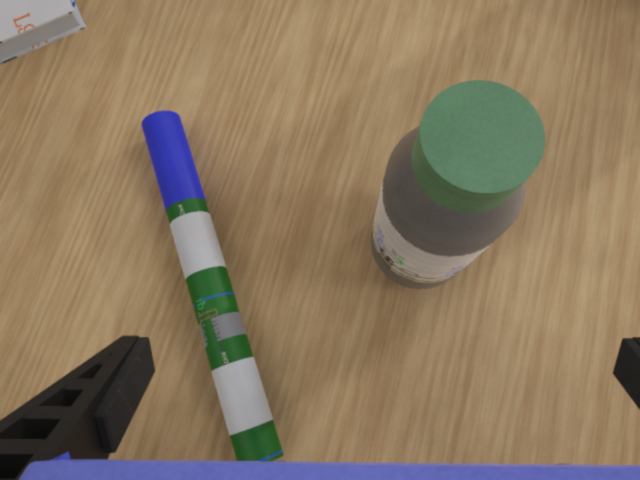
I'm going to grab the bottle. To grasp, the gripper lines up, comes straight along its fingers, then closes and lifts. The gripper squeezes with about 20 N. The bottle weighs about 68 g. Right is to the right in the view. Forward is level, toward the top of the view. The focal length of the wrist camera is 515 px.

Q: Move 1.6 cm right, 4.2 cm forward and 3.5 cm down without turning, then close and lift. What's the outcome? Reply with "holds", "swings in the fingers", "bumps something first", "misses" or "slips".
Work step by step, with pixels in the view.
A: Open fingertips: (251, 223) and (588, 222)
Their height above the table: 4.6 cm
Way in: clear.
The fingers overlap it by 2.5 cm from their tips.
Width at the pads: 3.7 cm
Once gripped, the pads press on it about 10° from head-on.
Weight: about 68 g
Center of mass: (438, 207)
The pads can hold that.
Answer: holds

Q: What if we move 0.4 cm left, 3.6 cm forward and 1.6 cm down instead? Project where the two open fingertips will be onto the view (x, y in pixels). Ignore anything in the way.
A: (168, 222) and (550, 220)

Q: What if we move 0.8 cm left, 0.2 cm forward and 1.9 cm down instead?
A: (146, 349) and (544, 350)

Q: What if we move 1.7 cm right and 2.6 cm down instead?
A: (247, 357) and (630, 359)

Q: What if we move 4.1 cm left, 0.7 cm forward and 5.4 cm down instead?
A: (89, 340) and (400, 341)

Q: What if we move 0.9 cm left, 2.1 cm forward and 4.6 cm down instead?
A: (179, 293) and (503, 293)

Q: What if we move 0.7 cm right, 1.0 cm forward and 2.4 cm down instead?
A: (210, 320) and (591, 321)
